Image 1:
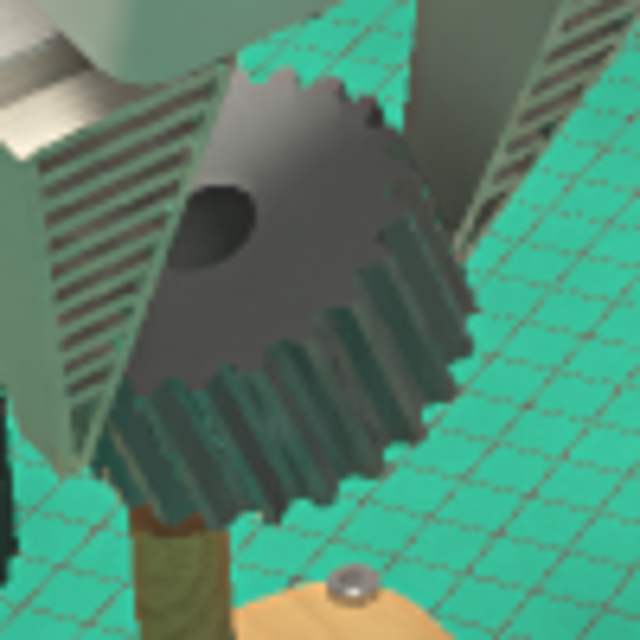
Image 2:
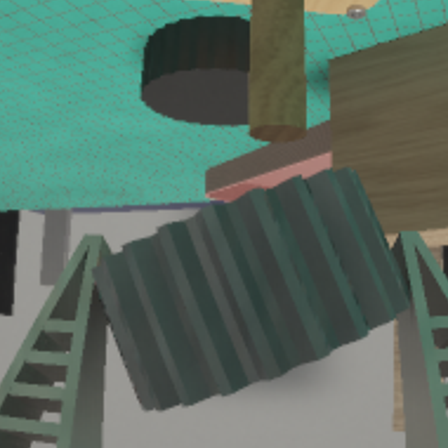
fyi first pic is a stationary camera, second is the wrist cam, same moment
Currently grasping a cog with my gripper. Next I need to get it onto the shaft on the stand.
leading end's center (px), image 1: (276, 363)
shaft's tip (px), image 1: (177, 510)
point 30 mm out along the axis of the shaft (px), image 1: (159, 247)
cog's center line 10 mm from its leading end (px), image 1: (240, 296)
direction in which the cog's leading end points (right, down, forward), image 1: [0.31, 0.65, 0.69]
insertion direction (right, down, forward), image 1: [0.02, 0.86, 0.51]
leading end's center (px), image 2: (225, 228)
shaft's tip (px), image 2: (277, 134)
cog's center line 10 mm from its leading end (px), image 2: (251, 292)
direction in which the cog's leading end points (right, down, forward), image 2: [-0.37, -0.89, 0.27]
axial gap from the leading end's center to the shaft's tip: 16.8 mm
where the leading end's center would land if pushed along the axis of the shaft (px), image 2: (228, 119)
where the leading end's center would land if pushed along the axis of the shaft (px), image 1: (284, 508)
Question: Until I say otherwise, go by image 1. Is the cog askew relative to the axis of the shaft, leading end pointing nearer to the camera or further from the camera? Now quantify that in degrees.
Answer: 14° further
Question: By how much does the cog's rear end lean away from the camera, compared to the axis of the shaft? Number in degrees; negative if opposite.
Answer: -14
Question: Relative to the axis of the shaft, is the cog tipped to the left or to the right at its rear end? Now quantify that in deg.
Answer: 18° left
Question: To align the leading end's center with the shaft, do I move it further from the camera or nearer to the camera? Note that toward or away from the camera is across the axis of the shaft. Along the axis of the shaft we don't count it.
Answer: further
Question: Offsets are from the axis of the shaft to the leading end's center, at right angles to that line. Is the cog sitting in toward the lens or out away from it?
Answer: in
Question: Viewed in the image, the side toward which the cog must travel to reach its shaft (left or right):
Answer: Left
